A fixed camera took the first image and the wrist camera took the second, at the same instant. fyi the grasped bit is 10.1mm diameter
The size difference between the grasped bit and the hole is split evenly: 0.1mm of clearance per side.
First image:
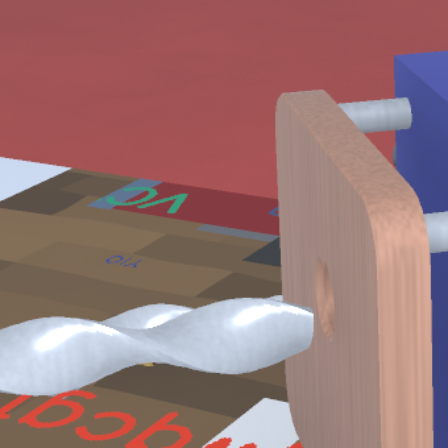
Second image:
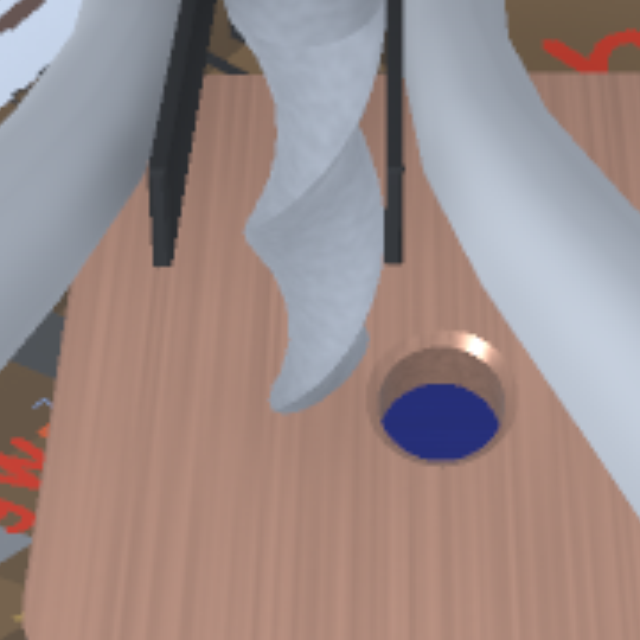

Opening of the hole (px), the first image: (324, 298)
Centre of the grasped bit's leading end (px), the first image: (307, 328)
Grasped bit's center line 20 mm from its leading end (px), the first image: (161, 344)
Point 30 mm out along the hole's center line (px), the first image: (113, 324)
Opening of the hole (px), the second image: (441, 396)
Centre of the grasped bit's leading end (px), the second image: (319, 368)
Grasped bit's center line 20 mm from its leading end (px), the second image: (314, 224)
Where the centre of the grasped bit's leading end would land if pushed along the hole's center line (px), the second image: (321, 398)
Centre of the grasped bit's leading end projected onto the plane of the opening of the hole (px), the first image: (340, 324)
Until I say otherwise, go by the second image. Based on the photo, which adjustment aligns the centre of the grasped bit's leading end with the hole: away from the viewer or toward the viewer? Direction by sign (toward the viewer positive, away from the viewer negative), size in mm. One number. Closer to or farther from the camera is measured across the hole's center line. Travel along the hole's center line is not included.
0.0
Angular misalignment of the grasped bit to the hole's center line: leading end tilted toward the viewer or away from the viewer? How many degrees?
Away, 1°
